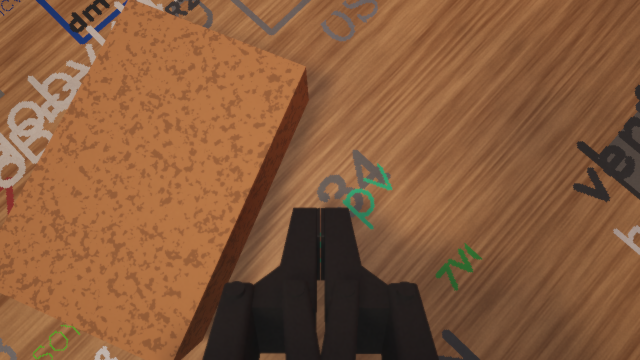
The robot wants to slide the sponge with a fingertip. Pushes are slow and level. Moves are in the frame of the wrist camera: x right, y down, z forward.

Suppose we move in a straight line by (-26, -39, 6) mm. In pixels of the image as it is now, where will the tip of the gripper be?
(251, 125)

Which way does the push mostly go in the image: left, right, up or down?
up

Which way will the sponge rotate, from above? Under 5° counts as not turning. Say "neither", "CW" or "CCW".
CCW

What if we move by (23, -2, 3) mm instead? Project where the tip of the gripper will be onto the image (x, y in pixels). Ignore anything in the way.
(383, 223)
